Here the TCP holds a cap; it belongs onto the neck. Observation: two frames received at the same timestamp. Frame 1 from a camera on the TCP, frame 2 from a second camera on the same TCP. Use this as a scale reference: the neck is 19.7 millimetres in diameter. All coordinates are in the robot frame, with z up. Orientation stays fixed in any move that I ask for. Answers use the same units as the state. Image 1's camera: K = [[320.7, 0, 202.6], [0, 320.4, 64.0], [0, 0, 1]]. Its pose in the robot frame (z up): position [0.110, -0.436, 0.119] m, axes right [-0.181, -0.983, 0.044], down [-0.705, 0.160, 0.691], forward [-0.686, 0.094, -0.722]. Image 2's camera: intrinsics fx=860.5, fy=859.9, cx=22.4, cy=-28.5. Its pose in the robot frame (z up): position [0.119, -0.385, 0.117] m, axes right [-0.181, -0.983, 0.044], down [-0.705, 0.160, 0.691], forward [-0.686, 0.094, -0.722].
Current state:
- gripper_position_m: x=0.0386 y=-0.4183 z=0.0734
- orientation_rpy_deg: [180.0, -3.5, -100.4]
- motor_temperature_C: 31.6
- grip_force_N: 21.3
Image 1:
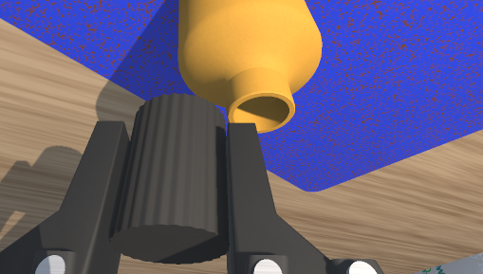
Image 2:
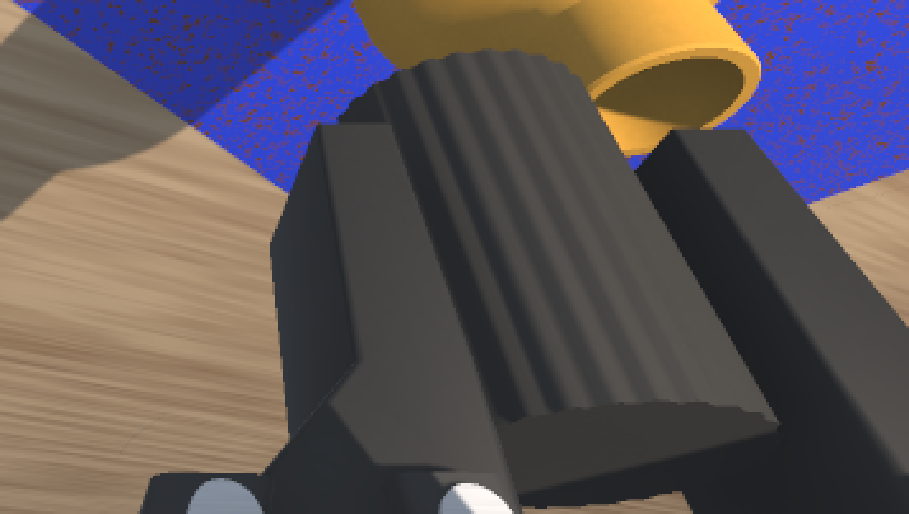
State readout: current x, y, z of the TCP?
x=0.0386 y=-0.4183 z=0.0734

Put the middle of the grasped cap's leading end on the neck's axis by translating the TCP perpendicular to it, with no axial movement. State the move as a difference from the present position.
x=-0.0041 y=-0.0227 z=0.0000

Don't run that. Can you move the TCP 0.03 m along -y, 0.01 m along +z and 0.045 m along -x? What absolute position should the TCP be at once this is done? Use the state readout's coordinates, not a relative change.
x=-0.0064 y=-0.4483 z=0.0834
